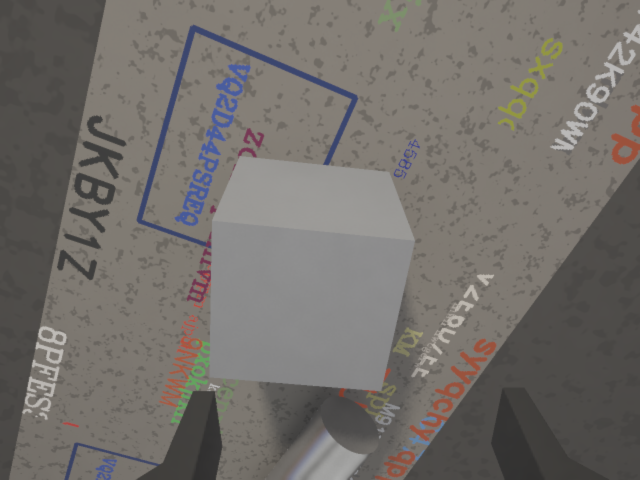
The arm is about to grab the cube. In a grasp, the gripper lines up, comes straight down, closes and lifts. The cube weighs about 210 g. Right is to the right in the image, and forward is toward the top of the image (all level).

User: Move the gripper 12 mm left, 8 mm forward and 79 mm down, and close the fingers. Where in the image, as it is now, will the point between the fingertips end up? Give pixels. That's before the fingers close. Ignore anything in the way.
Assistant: (314, 254)

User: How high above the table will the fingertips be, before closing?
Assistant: 20 mm

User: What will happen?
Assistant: It's held firmly, and lifts cleanly.

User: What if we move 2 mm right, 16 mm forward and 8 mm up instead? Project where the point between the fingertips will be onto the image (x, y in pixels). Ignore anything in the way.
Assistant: (372, 395)
